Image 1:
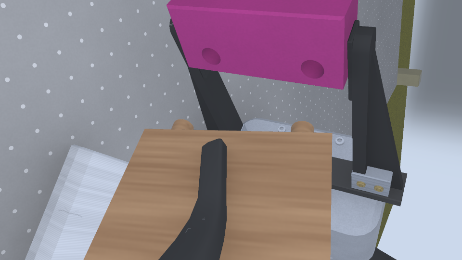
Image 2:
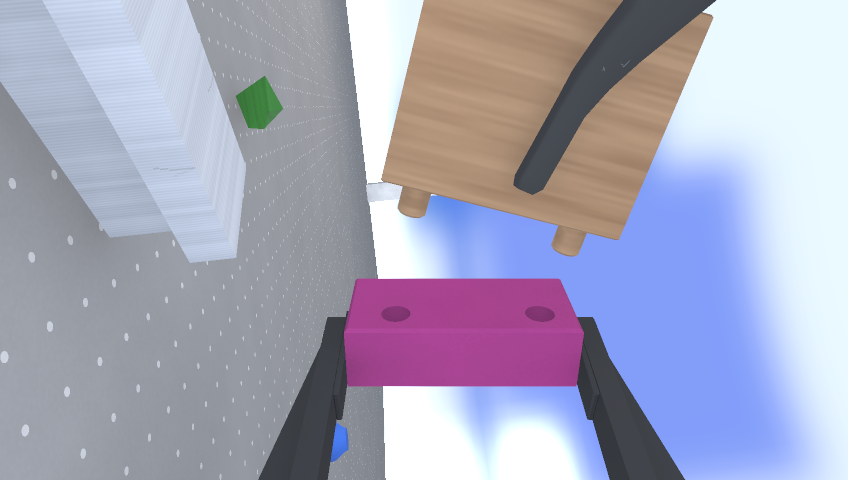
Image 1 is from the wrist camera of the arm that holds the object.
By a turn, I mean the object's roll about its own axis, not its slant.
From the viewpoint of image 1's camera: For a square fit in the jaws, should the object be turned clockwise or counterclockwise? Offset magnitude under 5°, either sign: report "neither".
Counterclockwise
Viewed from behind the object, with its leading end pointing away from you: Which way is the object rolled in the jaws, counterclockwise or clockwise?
Clockwise
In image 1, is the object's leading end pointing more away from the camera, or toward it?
Away
